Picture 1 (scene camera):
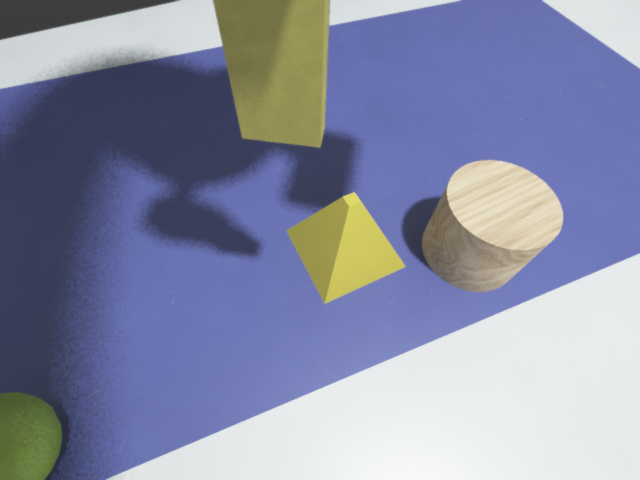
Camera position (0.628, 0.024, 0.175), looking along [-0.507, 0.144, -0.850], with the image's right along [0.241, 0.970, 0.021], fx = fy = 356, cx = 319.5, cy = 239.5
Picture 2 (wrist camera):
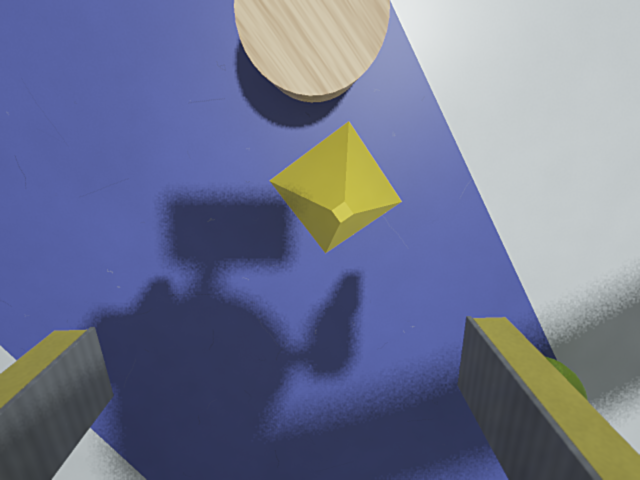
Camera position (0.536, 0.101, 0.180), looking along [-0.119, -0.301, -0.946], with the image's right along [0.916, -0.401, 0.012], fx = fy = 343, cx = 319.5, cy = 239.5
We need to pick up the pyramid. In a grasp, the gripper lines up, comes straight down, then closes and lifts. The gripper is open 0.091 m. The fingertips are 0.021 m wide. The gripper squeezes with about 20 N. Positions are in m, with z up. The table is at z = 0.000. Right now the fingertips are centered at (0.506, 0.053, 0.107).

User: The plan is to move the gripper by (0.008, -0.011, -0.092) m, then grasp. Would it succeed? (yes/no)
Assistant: no
